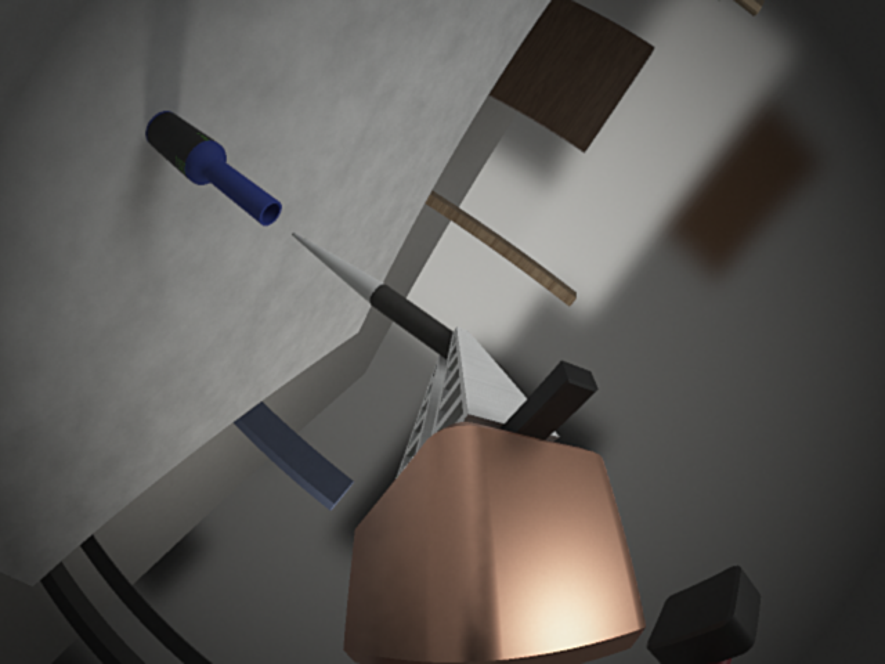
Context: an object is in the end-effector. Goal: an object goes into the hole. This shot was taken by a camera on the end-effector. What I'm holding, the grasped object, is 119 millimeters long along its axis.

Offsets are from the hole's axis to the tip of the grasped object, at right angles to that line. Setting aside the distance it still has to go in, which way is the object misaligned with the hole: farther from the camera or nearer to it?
Farther
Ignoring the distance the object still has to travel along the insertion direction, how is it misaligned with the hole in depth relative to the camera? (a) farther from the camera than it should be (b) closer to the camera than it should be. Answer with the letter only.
a
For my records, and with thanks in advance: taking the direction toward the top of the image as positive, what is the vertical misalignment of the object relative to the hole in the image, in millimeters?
-1 mm
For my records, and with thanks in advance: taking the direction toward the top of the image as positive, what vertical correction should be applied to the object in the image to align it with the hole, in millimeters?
+1 mm
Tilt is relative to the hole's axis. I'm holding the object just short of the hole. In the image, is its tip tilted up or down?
Down
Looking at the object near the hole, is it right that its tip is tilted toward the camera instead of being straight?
No
